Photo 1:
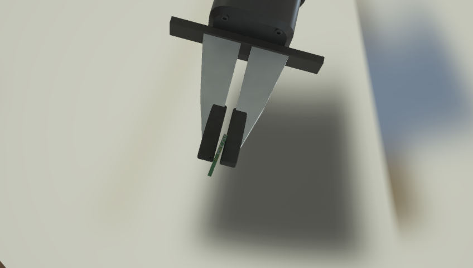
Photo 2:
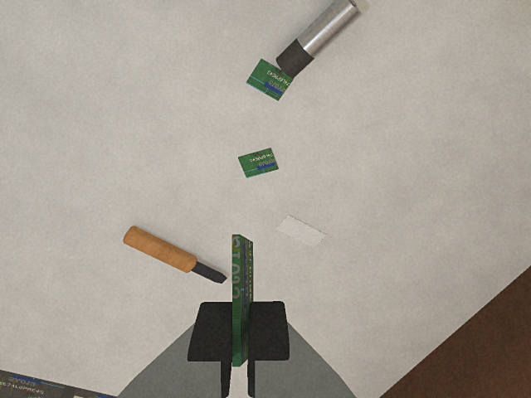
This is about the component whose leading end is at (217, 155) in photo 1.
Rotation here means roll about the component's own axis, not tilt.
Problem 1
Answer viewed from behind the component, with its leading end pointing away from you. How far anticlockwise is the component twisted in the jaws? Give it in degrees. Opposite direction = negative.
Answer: 7.2
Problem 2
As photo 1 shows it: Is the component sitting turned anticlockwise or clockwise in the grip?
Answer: clockwise
